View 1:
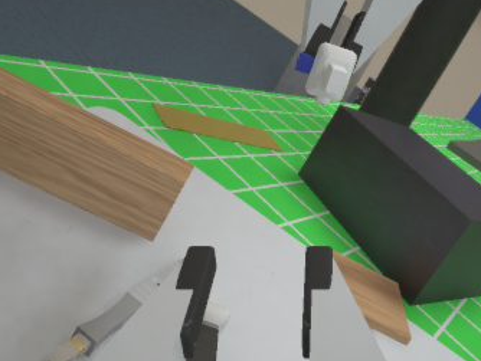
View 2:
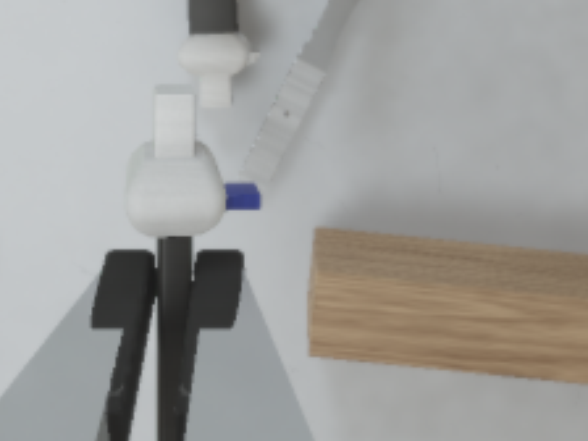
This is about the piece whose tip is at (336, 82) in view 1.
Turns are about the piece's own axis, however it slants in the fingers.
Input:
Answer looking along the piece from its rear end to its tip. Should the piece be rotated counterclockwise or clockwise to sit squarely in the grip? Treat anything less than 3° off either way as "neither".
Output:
counterclockwise
